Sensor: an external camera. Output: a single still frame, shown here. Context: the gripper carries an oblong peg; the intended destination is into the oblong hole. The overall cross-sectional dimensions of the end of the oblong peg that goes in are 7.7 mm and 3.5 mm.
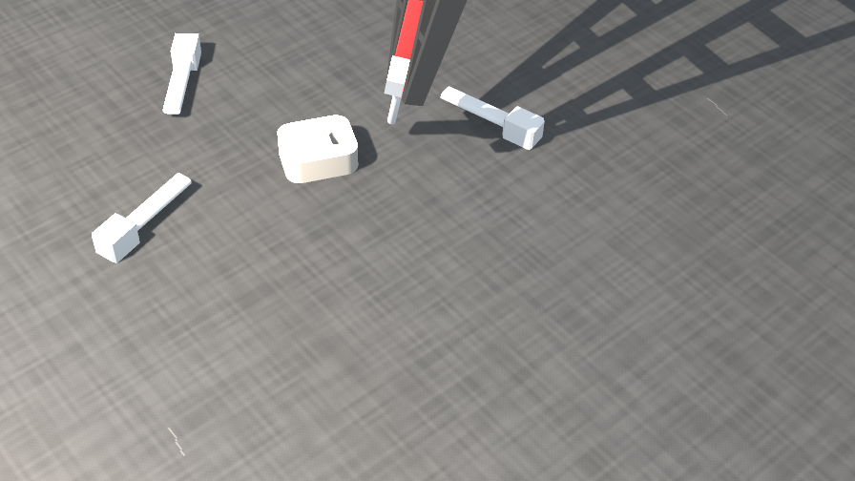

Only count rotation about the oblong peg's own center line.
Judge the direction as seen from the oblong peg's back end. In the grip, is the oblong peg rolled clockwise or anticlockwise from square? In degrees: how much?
clockwise, 26°

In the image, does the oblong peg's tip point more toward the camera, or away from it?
away
